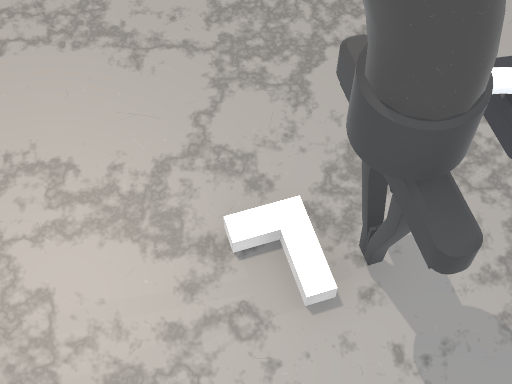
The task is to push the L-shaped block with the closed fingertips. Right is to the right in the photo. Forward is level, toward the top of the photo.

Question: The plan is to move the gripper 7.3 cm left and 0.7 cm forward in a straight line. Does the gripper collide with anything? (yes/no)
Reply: yes
